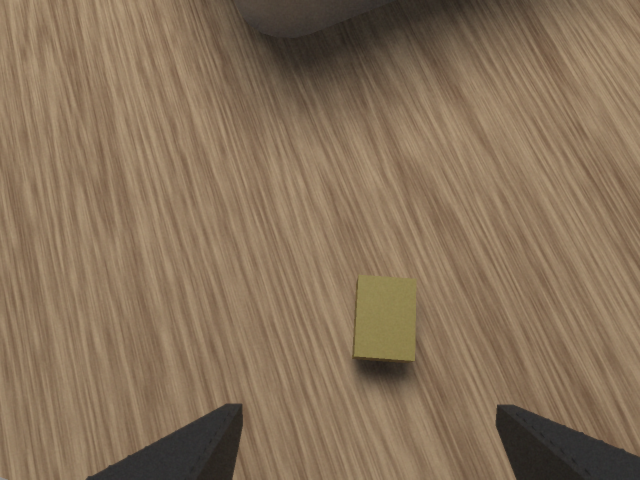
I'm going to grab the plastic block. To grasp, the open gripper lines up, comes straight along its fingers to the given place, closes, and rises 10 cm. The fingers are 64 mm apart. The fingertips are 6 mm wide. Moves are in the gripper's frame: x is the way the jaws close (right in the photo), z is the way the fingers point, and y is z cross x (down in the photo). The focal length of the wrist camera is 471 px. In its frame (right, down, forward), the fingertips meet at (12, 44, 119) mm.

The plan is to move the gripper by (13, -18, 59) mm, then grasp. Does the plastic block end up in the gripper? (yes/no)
no
